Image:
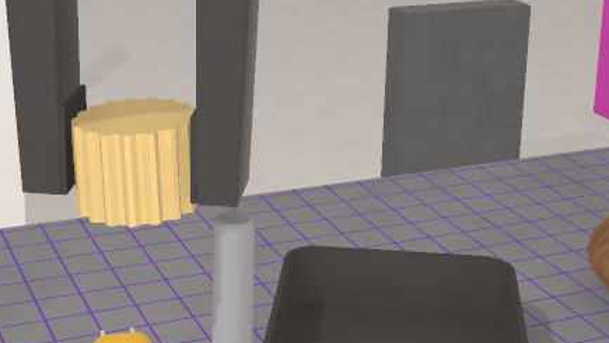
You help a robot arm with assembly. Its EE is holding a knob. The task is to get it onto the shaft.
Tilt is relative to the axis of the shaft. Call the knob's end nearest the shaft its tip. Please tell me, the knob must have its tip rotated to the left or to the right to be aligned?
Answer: To the left.
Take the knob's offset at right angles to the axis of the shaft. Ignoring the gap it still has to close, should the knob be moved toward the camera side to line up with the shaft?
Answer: Yes
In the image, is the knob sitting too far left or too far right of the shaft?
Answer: Left
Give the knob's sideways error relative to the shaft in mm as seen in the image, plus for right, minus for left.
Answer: -20.2 mm
